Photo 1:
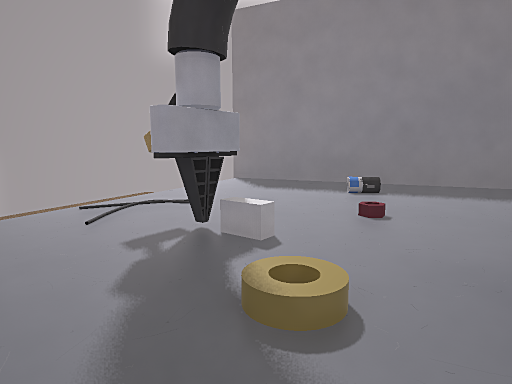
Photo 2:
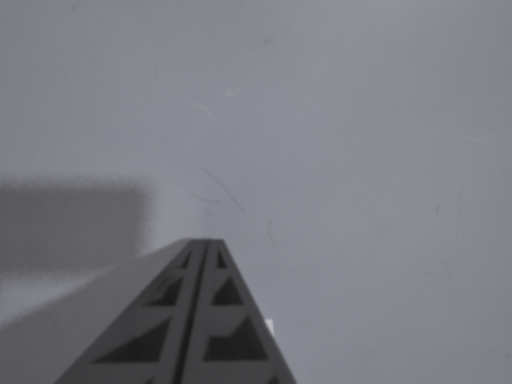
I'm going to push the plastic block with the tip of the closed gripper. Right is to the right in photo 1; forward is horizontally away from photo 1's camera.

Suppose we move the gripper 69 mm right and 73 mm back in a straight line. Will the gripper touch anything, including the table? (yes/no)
yes
